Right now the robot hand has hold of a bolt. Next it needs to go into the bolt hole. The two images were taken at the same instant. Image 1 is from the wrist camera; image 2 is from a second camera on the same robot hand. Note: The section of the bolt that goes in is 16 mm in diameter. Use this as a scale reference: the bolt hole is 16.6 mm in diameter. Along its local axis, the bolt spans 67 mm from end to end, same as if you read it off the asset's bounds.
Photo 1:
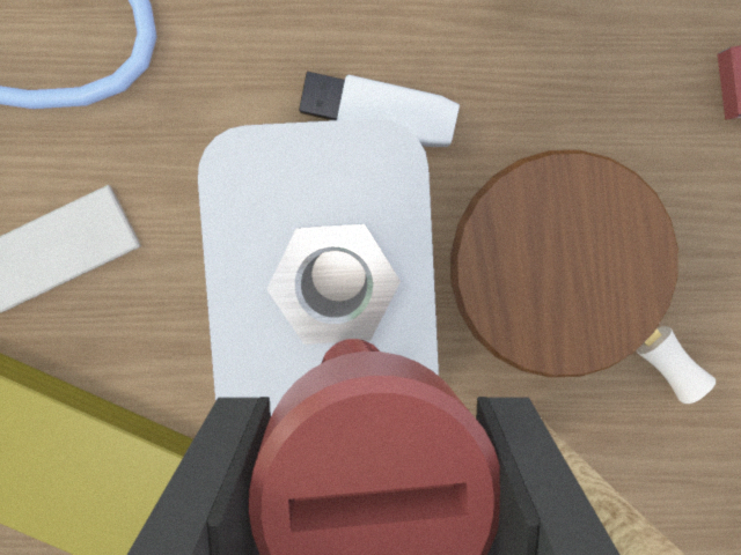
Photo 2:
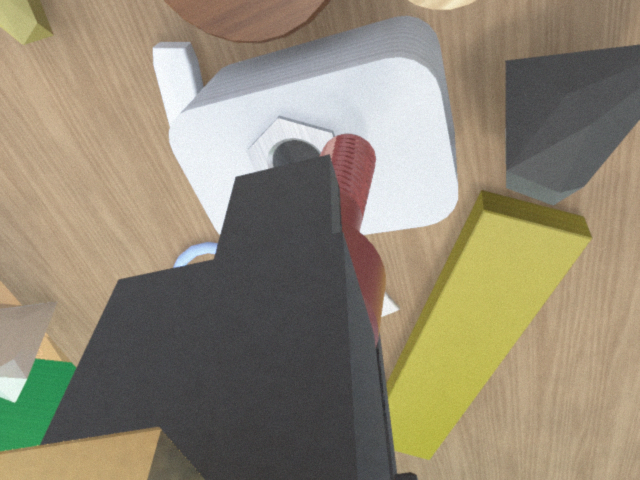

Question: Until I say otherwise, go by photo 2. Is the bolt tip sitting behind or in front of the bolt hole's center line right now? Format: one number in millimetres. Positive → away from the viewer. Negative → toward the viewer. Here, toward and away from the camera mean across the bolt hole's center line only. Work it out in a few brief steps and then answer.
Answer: Tip at (349, 158), bolt hole at (296, 166)
Gap along the axis ≈ 8.6 mm
Pushed straight in, it lands at (353, 143)
Its miss has a component of 40.3 px toward the viewer
Scale that way ≈ 2.84 px/mm
Offset = 40.3 / 2.84 = 14.2 mm
So: -14.2
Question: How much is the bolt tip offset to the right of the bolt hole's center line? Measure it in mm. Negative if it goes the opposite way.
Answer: 13.9
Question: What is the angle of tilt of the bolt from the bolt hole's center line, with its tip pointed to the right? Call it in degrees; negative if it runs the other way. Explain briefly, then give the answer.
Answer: Tip at (349, 158)
10 mm back along its center line: (343, 175)
If it were straight, that would be at (344, 176)
The difference has a component of 1.2 px to the left
At about 3.73 px/mm, that's 1.2 / 3.73 = 0.3 mm
Its tail end leans asin(0.3 / 10) = 2° that way, so its tip points to the right
So: 2
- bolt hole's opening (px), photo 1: (333, 285)
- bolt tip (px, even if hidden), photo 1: (352, 370)
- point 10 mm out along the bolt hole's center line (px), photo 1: (332, 289)
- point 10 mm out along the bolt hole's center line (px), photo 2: (289, 183)
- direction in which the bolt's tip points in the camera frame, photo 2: [0.19, -0.58, 0.79]
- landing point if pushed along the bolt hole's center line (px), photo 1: (353, 362)
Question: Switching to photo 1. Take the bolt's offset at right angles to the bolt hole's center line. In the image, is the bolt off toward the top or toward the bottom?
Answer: Bottom
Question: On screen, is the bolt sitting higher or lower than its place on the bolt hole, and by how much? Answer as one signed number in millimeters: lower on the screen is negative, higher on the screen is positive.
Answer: -19.3 mm
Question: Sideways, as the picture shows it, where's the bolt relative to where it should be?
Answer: Too far right
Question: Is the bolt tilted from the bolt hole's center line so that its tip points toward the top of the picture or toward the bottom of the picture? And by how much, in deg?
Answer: 0 degrees
